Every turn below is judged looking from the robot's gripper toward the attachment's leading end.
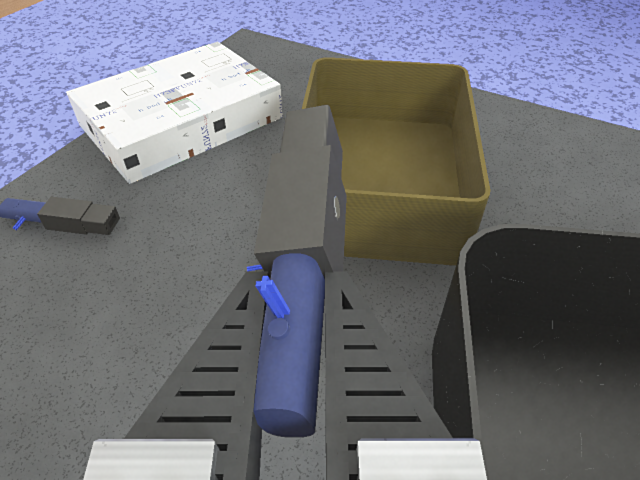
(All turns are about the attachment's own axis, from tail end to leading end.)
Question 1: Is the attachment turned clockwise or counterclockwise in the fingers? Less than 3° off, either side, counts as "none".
counterclockwise
